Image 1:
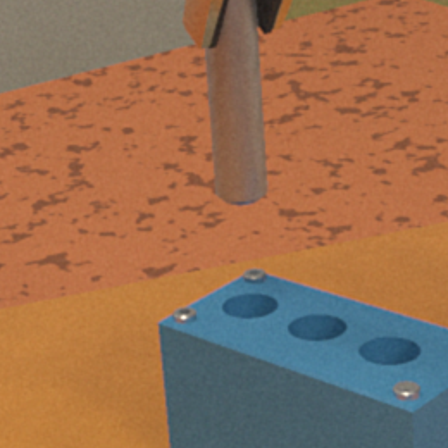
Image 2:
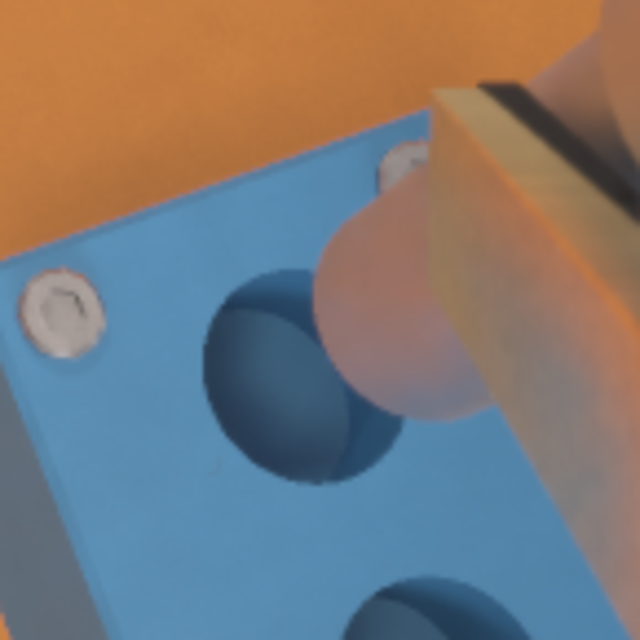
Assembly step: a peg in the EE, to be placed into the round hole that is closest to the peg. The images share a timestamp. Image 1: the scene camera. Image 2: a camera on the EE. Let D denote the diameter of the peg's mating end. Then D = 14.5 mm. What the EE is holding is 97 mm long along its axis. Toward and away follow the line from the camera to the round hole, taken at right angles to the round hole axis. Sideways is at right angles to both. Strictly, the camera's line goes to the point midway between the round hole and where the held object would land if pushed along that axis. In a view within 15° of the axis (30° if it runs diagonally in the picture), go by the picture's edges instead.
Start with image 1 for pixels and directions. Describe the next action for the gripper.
Move the peg 0.6 mm away from the viewer. Then slide it straight in.
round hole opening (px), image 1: [250, 305]
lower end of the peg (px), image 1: [242, 198]
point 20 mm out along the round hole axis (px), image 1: [245, 242]
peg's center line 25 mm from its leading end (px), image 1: [236, 114]
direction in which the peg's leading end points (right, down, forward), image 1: [0.13, 0.92, 0.37]
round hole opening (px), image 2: [305, 375]
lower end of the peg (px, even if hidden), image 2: [413, 313]
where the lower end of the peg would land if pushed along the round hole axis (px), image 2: [302, 381]
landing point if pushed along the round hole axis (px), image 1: [250, 306]
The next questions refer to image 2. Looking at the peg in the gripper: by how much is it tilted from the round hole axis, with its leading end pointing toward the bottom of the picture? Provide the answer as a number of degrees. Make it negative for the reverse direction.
0
